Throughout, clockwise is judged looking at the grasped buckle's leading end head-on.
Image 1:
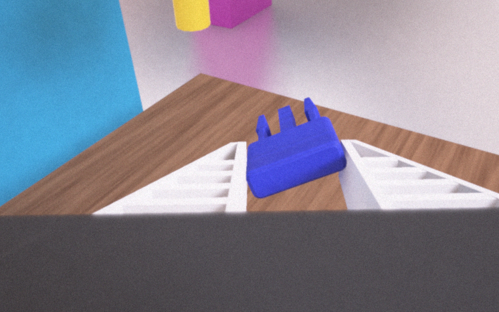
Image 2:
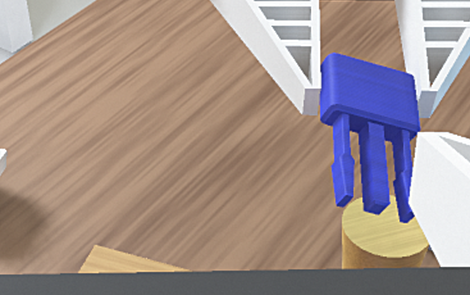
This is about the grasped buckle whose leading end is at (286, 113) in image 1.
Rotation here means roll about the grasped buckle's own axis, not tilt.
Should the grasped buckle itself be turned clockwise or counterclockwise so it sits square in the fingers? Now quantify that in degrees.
counterclockwise, 21.0°
